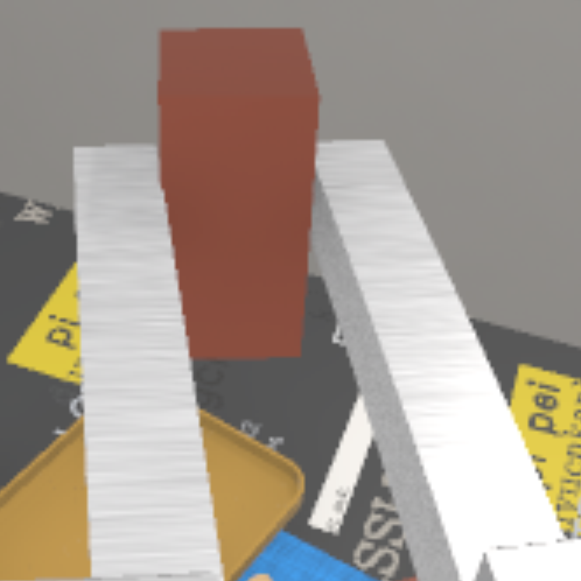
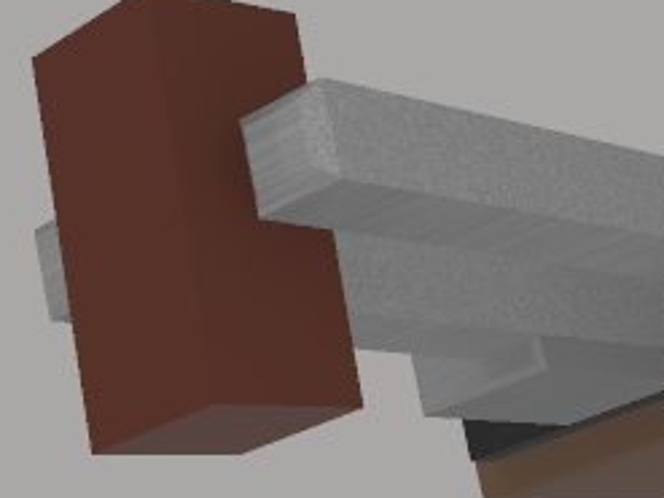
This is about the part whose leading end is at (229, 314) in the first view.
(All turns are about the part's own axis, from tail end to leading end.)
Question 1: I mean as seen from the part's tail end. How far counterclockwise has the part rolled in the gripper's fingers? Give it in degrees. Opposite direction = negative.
-5
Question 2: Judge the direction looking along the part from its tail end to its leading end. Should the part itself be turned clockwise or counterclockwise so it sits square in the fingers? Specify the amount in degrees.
counterclockwise, 5°
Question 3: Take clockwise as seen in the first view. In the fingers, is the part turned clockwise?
yes
